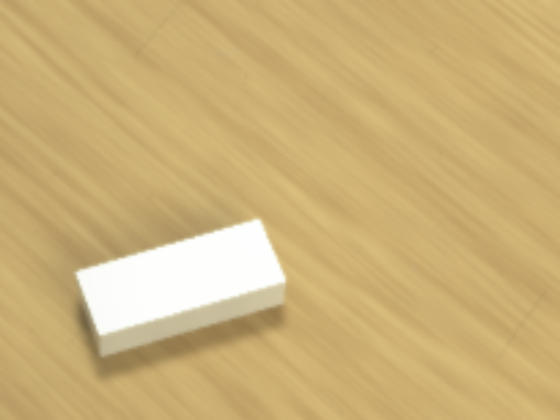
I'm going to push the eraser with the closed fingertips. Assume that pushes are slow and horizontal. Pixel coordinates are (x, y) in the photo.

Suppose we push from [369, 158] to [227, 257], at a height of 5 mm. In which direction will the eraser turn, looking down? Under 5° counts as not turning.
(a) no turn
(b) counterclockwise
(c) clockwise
a
